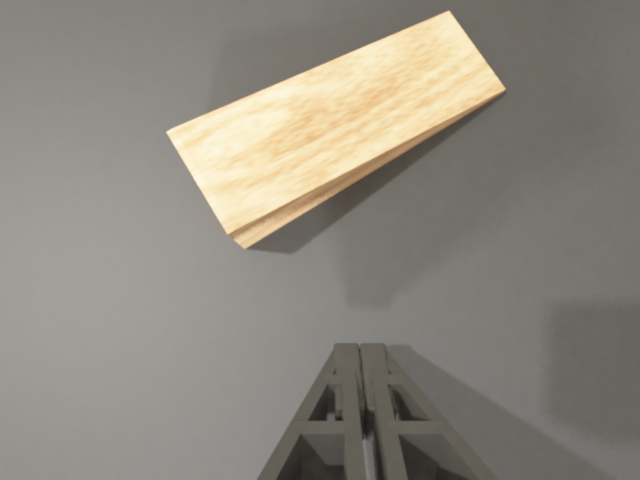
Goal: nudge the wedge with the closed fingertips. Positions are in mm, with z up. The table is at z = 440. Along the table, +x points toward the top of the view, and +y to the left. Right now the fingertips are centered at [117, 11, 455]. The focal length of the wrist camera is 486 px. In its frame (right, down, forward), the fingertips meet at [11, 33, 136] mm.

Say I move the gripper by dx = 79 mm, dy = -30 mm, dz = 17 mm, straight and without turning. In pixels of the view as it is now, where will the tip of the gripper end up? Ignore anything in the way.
[472, 63]

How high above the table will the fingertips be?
32 mm

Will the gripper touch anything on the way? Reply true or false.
false
